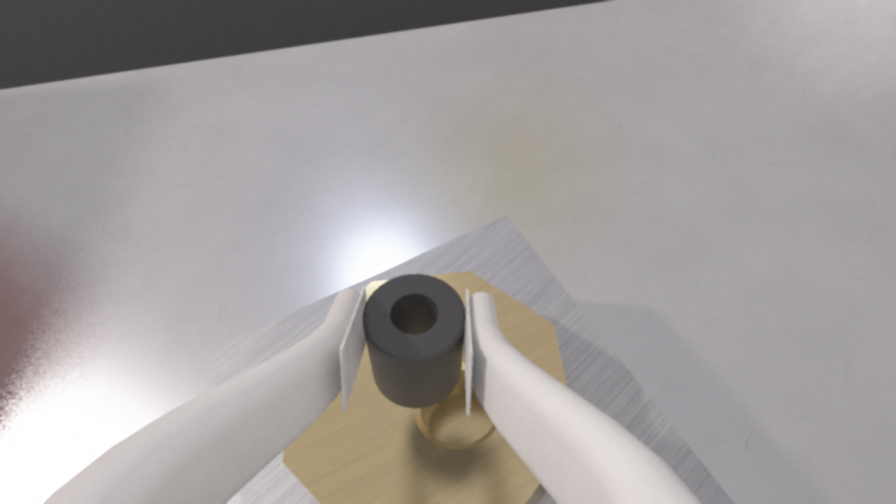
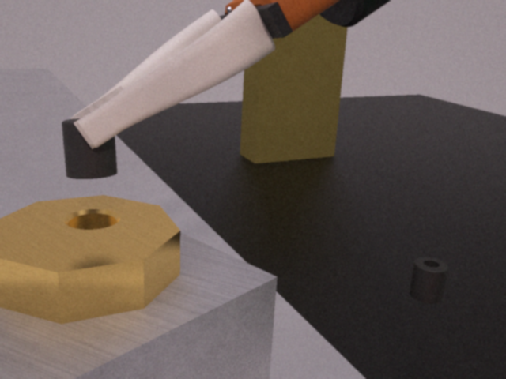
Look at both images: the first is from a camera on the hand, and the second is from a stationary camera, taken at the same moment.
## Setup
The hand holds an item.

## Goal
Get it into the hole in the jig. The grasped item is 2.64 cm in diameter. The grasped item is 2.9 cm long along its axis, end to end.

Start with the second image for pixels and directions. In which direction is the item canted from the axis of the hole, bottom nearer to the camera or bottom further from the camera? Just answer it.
nearer
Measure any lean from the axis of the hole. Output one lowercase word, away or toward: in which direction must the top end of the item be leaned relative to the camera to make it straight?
toward
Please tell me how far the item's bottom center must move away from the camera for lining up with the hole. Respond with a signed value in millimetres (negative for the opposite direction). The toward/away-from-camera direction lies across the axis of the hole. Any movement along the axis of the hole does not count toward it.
9.6
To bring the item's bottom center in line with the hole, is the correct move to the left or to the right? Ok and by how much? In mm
left, 0.8 mm
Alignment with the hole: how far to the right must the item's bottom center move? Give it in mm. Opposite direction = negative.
-0.8
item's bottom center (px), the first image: (417, 365)
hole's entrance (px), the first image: (458, 403)
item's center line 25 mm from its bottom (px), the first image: (414, 321)
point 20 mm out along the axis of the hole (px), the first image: (452, 378)
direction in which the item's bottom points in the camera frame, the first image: [-0.02, 0.63, 0.78]
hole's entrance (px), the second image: (92, 218)
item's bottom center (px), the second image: (92, 174)
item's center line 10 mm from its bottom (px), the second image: (90, 155)
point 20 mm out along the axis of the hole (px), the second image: (91, 185)
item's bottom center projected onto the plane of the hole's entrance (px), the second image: (94, 225)
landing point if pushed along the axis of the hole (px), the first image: (430, 404)
